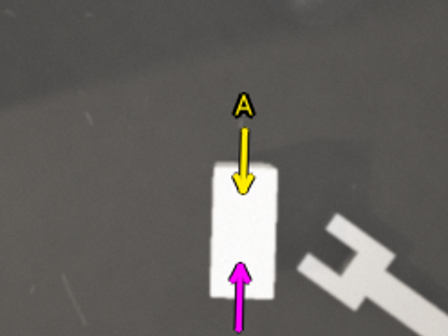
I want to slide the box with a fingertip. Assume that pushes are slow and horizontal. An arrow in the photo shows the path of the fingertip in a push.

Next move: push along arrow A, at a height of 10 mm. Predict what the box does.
It slides along with almost no turn.
